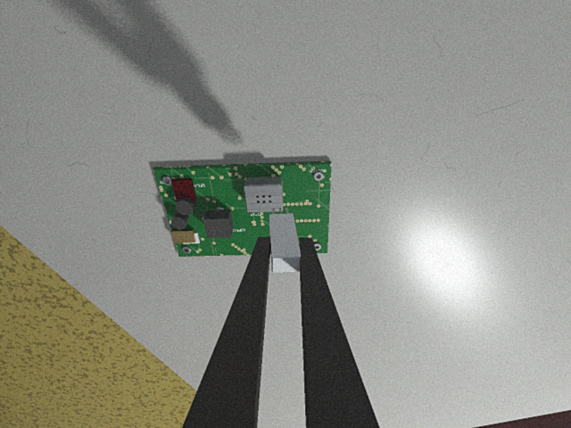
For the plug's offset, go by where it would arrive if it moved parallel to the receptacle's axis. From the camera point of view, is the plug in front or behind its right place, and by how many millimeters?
In front, 1.4 mm
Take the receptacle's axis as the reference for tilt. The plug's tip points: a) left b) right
a
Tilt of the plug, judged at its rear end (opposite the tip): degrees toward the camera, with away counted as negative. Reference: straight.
2°
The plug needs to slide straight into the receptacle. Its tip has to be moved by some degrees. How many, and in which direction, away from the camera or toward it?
2 degrees, toward the camera.
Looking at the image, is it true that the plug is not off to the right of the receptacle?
No
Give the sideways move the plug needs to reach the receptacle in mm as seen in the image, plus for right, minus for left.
-7.0 mm
